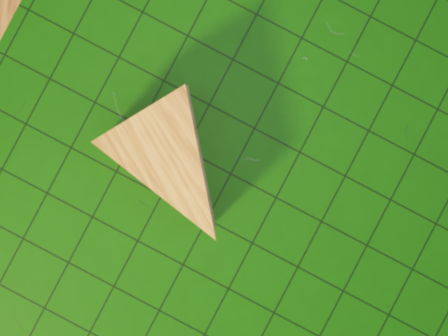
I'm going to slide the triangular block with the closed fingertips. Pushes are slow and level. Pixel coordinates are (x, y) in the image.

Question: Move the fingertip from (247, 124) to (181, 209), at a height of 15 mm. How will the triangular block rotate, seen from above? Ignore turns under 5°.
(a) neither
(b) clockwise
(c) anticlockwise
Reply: b
